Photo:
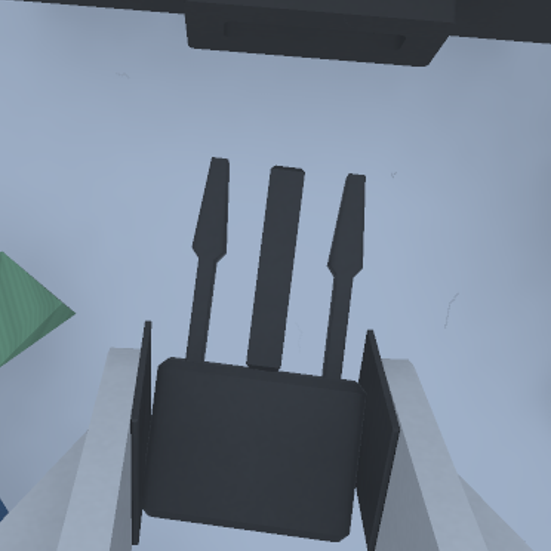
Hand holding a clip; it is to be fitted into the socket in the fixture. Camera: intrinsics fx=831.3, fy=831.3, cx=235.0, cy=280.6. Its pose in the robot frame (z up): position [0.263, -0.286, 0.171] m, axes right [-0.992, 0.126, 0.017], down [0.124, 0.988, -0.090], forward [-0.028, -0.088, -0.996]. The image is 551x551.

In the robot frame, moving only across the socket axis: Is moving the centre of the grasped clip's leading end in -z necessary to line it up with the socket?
No
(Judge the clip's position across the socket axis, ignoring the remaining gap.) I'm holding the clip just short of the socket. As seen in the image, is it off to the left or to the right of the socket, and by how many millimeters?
To the left, 2 mm
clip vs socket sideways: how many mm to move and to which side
2 mm, right
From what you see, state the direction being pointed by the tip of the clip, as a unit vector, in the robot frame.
[-0.25, -0.97, 0.04]
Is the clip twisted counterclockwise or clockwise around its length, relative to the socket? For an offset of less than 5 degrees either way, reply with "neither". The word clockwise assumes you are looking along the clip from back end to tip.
neither
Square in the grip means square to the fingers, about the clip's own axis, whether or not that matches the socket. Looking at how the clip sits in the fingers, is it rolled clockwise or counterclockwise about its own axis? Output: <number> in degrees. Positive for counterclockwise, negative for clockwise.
5
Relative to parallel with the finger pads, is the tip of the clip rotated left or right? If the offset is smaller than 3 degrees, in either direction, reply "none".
Right
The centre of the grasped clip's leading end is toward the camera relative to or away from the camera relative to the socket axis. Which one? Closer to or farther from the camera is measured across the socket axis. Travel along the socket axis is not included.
Away
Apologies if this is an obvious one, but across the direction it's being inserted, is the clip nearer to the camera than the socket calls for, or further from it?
further
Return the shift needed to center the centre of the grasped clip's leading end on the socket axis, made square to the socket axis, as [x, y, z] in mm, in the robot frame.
[-1.6, 0.3, 3.3]
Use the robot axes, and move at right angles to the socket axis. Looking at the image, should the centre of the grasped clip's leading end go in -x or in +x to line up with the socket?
-x
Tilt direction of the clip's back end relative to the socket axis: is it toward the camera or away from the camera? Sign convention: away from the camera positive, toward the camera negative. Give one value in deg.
2
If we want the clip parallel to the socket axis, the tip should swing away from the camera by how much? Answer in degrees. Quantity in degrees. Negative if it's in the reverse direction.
2
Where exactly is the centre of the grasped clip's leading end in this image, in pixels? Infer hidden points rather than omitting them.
(287, 169)
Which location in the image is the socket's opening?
(313, 36)
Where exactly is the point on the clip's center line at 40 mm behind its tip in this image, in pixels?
(244, 515)
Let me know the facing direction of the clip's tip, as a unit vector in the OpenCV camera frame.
[0.13, -0.99, 0.05]
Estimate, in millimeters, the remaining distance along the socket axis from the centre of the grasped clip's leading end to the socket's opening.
15 mm
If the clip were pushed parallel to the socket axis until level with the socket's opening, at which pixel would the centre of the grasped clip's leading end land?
(296, 46)
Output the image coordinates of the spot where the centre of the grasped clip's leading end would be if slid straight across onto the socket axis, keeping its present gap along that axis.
(304, 164)
